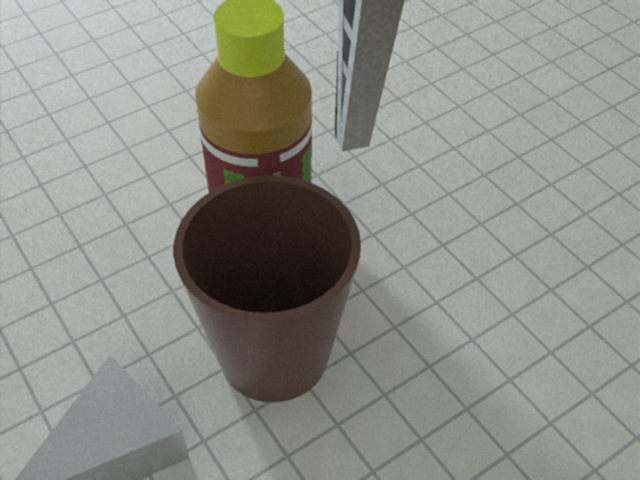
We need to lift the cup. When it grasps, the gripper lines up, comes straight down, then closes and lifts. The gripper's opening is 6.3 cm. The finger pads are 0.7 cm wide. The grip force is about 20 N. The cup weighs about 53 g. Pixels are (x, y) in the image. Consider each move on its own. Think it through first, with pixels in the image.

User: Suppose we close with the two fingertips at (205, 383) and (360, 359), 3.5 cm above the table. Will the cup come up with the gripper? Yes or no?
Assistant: Way in: clear.
The fingers overlap it by 4.5 cm from their tips.
They meet a corner or a slope.
That's too steep for friction to hold.
Answer: No

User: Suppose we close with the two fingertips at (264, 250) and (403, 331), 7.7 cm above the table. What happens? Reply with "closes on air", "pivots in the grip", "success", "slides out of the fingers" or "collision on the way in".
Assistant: Way in: clear.
The fingers overlap it by 0.4 cm from their tips.
Width at the pads: 0.3 cm
Once gripped, the pads press on it head-on.
Weight: about 53 g
Center of mass: (271, 306), 3.4 cm horizontally from the middle of where it's gripped
The pads can hold that.
Answer: success
